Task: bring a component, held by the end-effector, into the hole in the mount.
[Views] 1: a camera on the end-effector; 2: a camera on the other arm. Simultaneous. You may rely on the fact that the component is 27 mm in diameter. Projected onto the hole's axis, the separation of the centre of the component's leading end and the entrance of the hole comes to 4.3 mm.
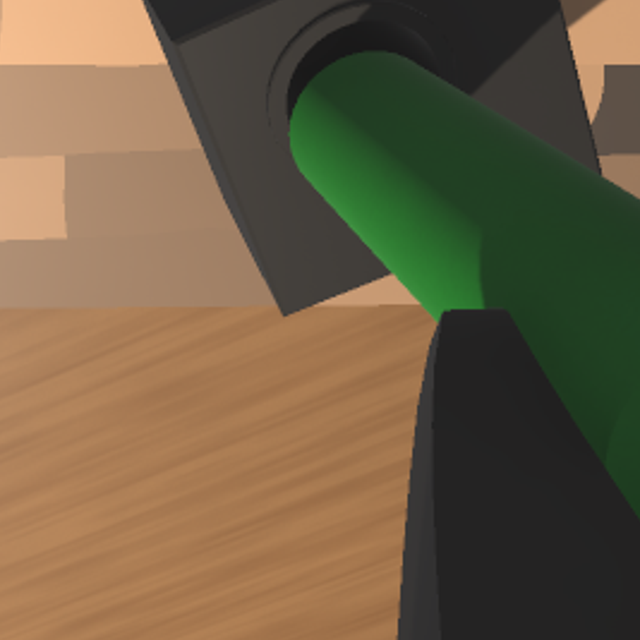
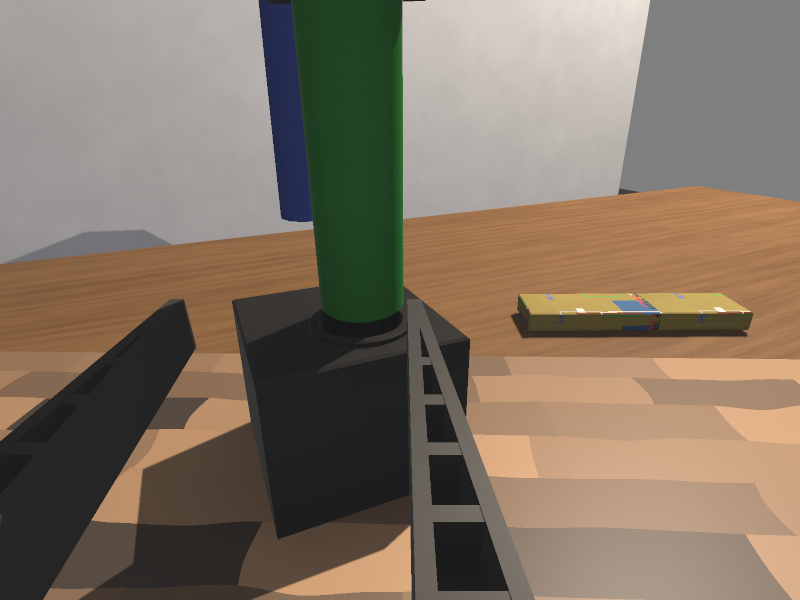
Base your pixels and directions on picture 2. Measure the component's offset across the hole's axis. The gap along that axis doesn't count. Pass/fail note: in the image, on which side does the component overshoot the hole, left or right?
Right

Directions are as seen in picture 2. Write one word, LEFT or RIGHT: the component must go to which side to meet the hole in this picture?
LEFT

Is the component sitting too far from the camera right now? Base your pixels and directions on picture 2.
Yes

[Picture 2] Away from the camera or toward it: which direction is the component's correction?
Toward the camera.

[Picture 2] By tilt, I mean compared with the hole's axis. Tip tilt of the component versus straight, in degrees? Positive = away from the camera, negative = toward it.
+6°

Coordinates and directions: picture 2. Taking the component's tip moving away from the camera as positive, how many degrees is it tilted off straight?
6°
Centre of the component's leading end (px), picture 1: [365, 126]
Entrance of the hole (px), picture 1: [362, 94]
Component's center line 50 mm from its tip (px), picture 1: [485, 225]
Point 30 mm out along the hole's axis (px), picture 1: [424, 162]
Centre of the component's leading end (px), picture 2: [362, 301]
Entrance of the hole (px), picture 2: [360, 318]
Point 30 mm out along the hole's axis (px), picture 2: [356, 227]
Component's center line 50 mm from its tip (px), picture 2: [354, 143]
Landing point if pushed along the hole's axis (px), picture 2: [363, 313]
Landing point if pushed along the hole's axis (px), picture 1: [358, 117]

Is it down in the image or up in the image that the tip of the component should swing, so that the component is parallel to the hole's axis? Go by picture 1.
Up

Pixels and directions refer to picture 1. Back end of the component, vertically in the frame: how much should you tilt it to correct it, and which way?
6°, down
